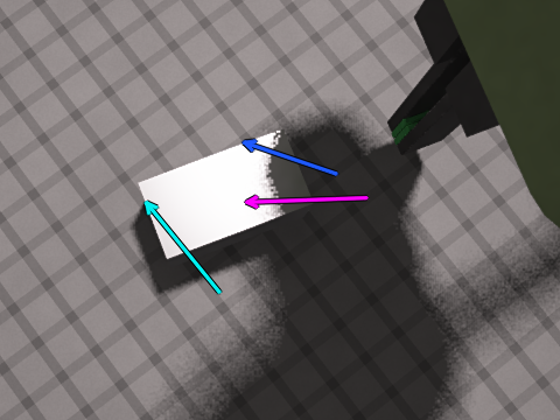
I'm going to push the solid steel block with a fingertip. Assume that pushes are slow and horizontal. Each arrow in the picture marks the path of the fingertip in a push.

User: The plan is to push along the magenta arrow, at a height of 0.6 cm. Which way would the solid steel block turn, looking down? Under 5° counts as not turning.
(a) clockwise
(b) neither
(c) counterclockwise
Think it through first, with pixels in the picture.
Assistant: The push goes from (366, 197) to (247, 202).
In the picture, it goes mostly left.
The center of mass is at (225, 201).
The push's line passes through the center of mass.
Pushing left, through the center of mass, slides it with almost no turn.
Answer: b
